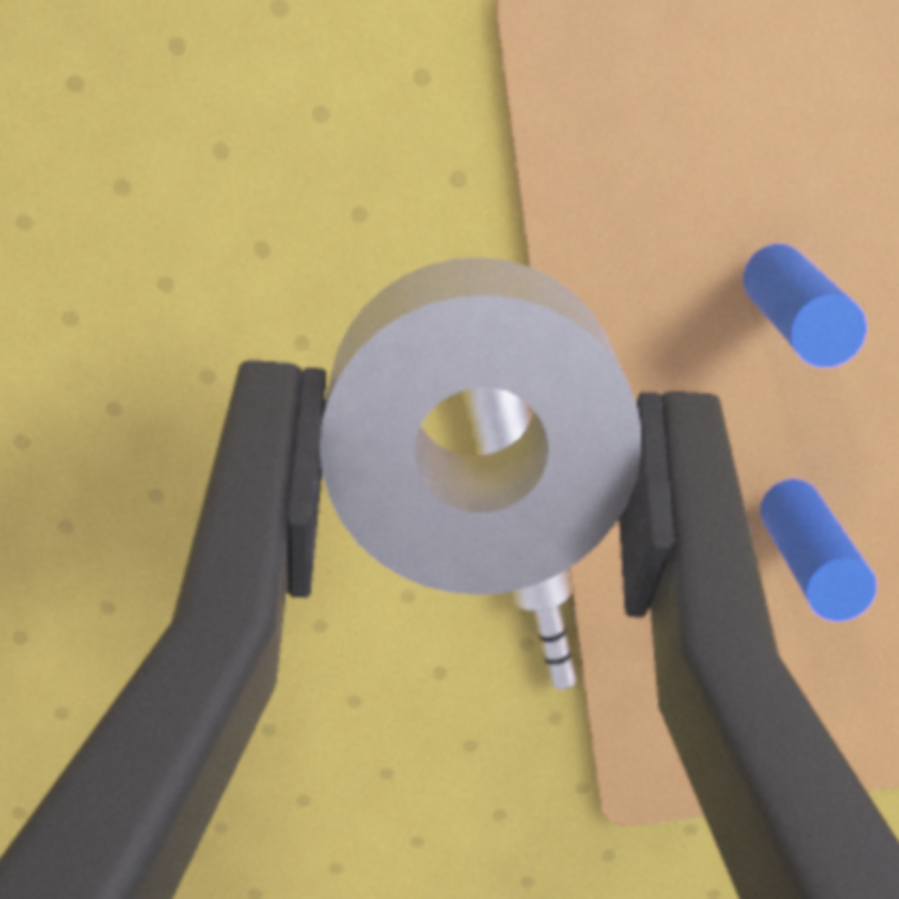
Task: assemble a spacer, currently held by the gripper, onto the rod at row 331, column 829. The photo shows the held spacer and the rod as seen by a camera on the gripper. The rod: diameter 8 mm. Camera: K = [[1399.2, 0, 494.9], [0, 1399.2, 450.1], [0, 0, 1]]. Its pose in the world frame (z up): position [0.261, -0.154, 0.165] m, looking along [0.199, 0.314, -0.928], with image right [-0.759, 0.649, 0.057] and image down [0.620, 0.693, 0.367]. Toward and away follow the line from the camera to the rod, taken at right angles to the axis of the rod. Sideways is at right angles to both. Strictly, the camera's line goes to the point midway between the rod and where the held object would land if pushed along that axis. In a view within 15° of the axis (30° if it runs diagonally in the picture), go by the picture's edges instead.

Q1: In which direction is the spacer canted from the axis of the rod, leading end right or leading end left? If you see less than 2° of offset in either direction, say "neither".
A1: neither
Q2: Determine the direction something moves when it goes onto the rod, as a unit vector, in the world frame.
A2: [0.00, 0.00, -1.00]
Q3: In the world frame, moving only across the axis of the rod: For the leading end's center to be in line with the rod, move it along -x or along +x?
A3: -x
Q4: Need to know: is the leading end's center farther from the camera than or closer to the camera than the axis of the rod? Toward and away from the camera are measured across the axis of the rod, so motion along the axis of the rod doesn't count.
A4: Closer
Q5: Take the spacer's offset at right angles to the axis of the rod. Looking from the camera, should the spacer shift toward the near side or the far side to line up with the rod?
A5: Far side
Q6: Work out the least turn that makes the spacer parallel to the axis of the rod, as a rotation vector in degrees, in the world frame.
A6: [0, 0, 0]
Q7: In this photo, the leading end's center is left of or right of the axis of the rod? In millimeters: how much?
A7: 31.5 mm left
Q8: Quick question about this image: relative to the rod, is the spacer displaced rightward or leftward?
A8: It's displaced leftward.
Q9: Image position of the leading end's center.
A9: (474, 399)
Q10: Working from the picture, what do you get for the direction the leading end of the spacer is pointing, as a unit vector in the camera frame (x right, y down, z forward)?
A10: [-0.06, -0.37, 0.93]
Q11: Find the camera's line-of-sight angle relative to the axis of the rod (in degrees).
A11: 24
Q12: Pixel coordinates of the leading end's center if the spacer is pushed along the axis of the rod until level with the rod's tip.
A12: (462, 302)
